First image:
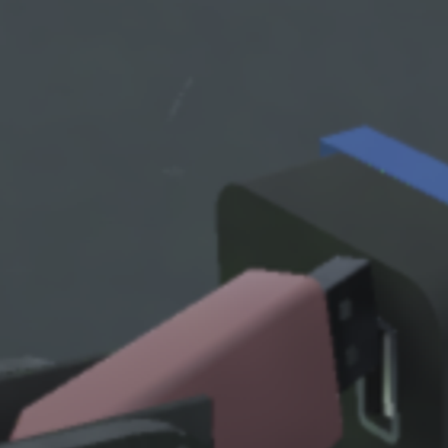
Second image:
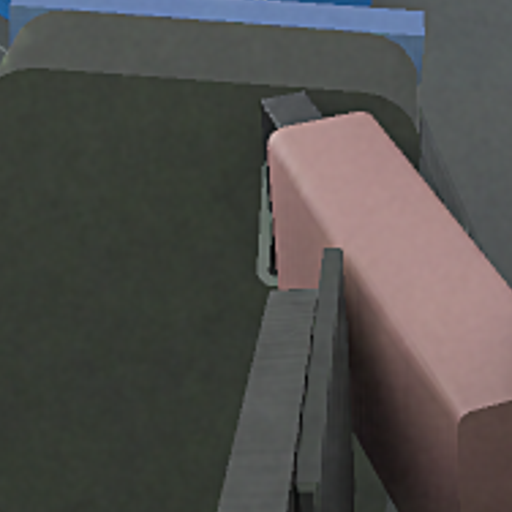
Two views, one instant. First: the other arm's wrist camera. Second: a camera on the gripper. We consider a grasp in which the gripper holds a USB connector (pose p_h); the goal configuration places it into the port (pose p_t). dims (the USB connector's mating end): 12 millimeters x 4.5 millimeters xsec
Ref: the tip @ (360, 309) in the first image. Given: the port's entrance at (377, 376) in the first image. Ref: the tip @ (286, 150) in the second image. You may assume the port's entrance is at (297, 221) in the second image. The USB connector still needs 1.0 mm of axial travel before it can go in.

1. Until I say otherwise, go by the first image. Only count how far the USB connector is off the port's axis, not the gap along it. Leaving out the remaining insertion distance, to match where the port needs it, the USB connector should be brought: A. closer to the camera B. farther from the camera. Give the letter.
B
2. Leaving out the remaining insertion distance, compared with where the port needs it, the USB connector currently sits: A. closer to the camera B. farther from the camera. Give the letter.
A
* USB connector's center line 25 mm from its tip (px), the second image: (374, 282)
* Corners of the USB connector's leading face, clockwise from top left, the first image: (336, 255), (371, 259), (384, 362), (349, 357)
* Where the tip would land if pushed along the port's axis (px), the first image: (367, 306)
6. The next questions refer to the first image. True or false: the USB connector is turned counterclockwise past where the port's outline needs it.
True
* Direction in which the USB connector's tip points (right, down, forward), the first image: [0.46, -0.33, 0.82]
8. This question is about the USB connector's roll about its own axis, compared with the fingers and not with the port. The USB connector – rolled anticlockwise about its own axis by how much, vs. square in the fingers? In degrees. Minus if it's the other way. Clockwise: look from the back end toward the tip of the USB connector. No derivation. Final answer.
0
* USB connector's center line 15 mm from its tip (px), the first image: (279, 366)
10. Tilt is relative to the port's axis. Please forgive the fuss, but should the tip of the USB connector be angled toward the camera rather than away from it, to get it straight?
Yes
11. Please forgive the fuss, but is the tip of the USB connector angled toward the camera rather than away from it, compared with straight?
No
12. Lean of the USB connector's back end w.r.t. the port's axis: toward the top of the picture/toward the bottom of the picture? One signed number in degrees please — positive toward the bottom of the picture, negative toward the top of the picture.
11
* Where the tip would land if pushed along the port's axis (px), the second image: (287, 146)
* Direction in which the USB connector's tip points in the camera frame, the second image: [-0.35, -0.34, 0.87]
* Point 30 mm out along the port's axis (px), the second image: (276, 399)
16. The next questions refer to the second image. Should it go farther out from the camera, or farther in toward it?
Farther out from the camera, 8 mm.
